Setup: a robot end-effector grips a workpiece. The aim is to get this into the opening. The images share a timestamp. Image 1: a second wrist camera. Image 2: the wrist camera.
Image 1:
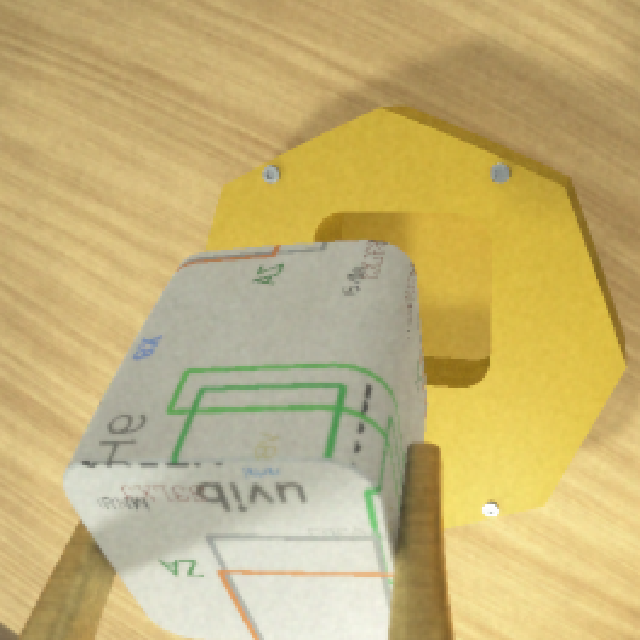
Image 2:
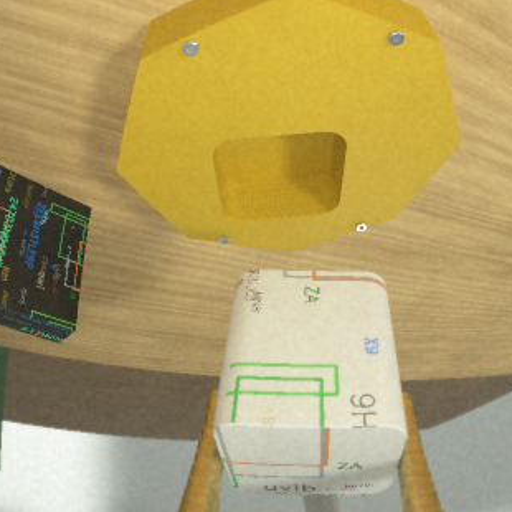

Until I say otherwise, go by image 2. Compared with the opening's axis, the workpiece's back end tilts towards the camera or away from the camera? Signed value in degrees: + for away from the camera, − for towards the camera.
-18
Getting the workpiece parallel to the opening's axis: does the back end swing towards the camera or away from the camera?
away
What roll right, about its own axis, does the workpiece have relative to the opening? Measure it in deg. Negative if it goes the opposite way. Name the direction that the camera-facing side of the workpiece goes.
0
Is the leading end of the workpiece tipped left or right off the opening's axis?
right
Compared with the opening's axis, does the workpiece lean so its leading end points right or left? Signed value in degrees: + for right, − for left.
8
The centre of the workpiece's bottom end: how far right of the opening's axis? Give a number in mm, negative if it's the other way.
3
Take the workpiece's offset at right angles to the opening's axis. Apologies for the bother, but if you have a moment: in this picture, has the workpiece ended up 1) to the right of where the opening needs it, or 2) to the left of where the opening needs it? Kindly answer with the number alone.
1
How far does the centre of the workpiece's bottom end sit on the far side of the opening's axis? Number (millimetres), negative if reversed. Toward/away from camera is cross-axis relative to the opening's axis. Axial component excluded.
8
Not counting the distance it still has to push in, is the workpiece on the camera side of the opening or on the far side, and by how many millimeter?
On the far side, 8 mm.
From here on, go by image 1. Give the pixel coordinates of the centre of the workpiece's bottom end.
(305, 346)
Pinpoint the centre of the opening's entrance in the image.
(401, 301)
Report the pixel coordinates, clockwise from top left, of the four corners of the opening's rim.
(312, 212), (493, 215), (489, 390), (323, 378)
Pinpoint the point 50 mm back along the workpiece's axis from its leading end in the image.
(243, 564)
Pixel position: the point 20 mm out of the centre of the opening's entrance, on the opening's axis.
(377, 326)
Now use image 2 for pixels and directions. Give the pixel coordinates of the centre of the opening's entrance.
(280, 180)
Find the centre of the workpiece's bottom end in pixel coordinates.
(310, 320)
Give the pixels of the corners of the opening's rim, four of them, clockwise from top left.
(209, 140), (348, 130), (338, 213), (224, 223)
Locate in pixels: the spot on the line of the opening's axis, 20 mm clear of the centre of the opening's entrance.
(286, 225)
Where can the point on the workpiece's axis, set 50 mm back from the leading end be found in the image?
(310, 464)
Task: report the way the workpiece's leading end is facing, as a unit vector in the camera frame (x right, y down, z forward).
[-0.05, -0.54, 0.84]
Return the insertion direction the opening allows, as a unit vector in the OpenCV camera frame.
[-0.19, -0.76, 0.63]
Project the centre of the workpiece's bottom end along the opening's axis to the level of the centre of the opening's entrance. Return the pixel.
(290, 192)
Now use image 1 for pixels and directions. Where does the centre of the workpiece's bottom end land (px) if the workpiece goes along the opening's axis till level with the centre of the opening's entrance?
(387, 273)
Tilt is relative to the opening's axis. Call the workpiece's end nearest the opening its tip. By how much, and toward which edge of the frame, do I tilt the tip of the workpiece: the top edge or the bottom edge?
17° toward the bottom edge
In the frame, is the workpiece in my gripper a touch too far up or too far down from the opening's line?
up
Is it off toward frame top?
Yes
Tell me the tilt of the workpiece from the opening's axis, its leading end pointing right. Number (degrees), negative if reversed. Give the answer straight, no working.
-9
